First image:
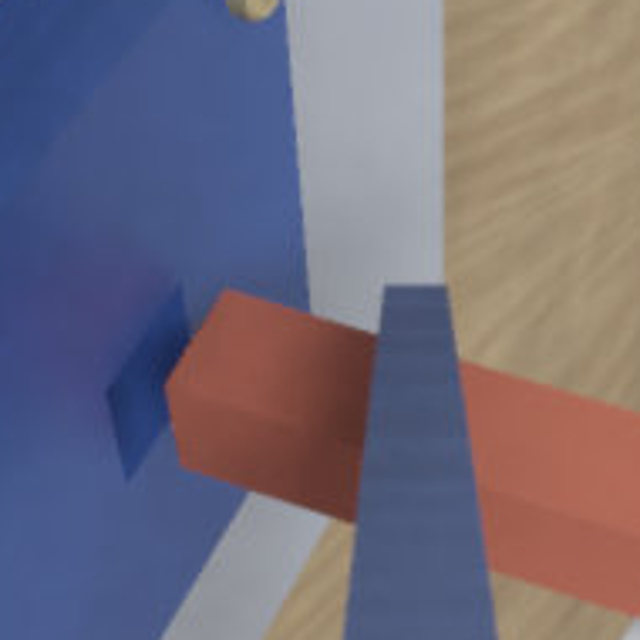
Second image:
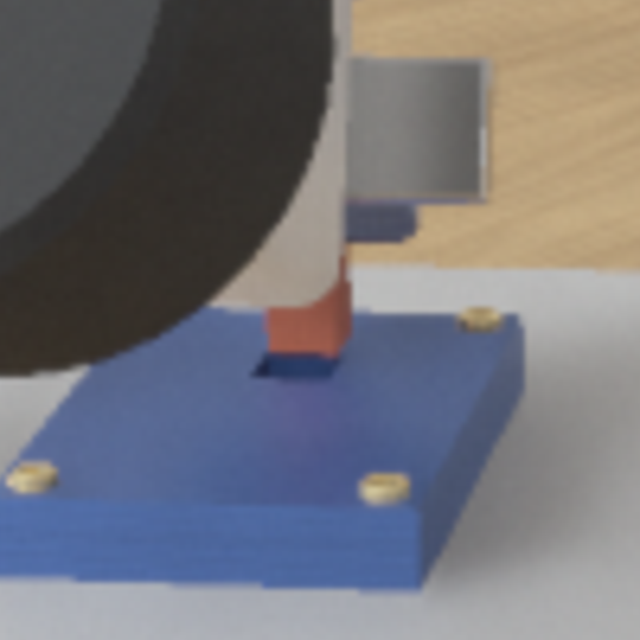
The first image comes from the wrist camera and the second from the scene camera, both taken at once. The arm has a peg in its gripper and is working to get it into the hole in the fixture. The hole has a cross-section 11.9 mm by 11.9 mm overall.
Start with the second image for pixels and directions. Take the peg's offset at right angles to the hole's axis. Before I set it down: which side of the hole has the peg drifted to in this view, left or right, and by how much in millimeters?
Right, 2.1 millimeters
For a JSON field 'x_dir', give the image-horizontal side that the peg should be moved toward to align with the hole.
left
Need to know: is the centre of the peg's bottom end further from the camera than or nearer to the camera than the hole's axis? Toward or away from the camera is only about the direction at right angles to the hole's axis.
further
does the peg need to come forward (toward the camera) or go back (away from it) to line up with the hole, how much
forward, 2.6 mm
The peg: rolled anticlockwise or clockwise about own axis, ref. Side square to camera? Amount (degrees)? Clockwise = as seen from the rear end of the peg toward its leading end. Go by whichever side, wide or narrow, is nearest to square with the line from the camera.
Unclear from this view: somewhere between 44° clockwise and 1° clockwise. I'd look again from closer, or from another side.
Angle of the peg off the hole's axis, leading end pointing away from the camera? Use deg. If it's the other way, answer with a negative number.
-1
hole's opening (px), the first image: (153, 384)
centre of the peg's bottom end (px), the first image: (200, 377)
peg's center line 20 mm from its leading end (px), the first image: (436, 453)
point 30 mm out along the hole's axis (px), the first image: (513, 510)
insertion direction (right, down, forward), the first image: [-0.91, -0.29, 0.31]
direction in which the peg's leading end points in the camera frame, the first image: [-0.92, -0.27, 0.30]
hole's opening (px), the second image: (297, 366)
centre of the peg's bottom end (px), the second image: (310, 344)
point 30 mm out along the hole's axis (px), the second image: (288, 168)
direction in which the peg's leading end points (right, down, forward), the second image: [0.04, 0.99, 0.13]
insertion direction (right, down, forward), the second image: [0.04, 0.99, 0.15]
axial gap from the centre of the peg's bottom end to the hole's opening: 2.4 mm
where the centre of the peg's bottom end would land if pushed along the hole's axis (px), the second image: (311, 359)
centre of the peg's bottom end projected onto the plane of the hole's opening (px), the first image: (174, 368)
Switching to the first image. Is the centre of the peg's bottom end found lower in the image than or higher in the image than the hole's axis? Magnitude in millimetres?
1.7 mm higher
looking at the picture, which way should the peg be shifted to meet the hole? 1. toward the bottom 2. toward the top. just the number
1
